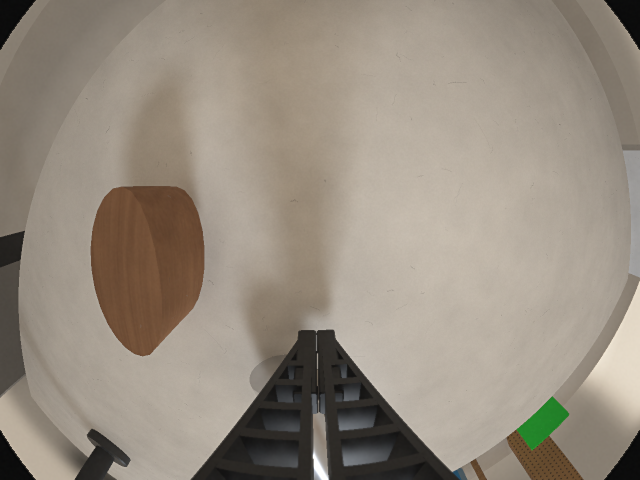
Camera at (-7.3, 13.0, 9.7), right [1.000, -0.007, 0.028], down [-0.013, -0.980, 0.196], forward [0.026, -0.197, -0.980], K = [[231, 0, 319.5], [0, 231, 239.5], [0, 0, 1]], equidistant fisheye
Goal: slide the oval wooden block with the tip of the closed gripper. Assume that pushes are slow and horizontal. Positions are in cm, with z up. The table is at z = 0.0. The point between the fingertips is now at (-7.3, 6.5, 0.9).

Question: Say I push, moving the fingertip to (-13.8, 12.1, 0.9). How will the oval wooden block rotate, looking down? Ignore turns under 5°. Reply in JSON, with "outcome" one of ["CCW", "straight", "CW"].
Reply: {"outcome": "CCW"}
